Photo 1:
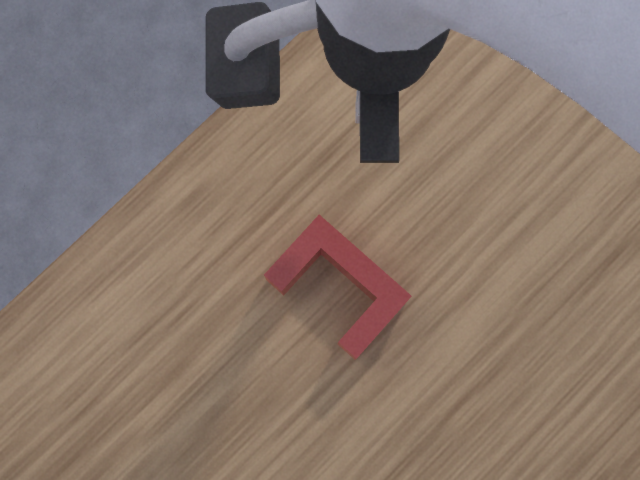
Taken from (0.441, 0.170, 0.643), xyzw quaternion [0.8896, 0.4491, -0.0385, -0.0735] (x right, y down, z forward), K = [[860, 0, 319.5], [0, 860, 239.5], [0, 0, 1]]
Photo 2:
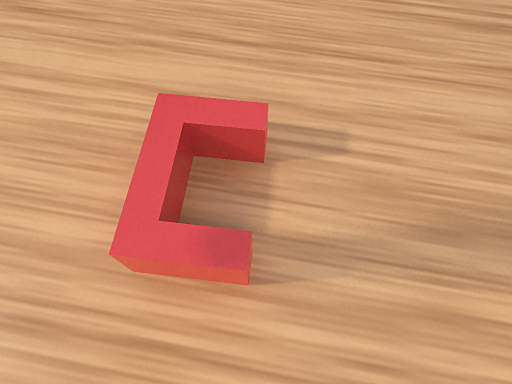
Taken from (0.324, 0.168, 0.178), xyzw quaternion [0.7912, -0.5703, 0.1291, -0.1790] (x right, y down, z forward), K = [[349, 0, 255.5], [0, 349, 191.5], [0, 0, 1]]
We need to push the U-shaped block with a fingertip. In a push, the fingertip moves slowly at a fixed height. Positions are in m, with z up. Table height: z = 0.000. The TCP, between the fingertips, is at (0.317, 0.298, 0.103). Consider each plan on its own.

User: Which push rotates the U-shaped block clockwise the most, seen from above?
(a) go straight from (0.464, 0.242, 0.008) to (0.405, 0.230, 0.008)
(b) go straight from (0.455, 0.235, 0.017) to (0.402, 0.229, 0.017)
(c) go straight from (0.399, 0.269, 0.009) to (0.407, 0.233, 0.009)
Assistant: (c)
